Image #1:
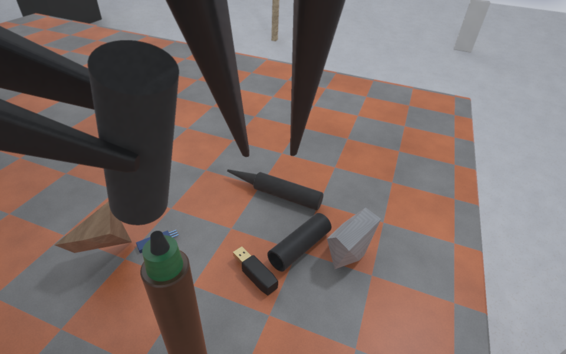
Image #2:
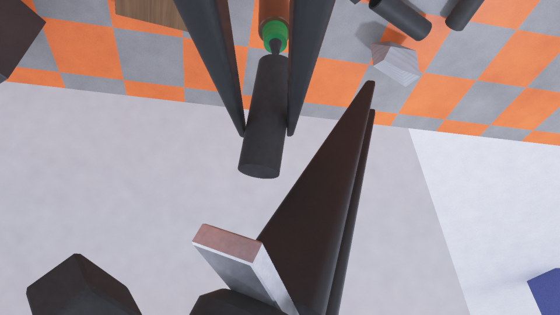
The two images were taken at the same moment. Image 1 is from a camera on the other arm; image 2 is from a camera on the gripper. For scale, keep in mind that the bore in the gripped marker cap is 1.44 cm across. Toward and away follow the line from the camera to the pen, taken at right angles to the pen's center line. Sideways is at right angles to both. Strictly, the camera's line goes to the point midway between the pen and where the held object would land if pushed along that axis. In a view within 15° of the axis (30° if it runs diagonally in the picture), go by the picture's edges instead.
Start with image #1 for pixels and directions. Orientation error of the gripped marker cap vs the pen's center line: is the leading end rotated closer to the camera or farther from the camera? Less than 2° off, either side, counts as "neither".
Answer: Farther
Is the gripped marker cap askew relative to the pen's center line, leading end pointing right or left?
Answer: Left
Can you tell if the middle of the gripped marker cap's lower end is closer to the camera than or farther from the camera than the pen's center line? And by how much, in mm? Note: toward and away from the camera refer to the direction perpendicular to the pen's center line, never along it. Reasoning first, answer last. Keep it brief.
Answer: Image #1: leading end at [139, 201], pen at [156, 235]
Image #2: leading end at [277, 65], pen at [275, 52]
Let g be the gap along the axis, d the offset away from image #1's camera, and s the offset to the right in image #1
s ≈ -2.3 mm
In image #1 it looks 11.8 mm out along the axis: 0.69 g + 0.73 d + 0.01 s = 11.8
In image #2 it looks 6.0 mm out along the axis: 0.58 g - 0.48 d + 0.66 s = 6.0
Solving: g = 14.8 mm, d = 2.2 mm
=> 2.2 mm farther
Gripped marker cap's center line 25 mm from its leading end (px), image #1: [137, 151]
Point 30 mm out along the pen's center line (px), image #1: [137, 166]
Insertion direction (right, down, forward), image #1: [-0.05, 0.77, 0.64]
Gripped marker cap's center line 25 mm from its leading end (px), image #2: [268, 112]
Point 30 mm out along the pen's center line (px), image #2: [276, 93]
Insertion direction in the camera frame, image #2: [-0.02, -0.79, 0.61]
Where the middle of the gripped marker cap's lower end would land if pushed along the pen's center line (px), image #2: [276, 46]
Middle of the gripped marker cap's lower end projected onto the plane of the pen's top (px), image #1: [148, 232]
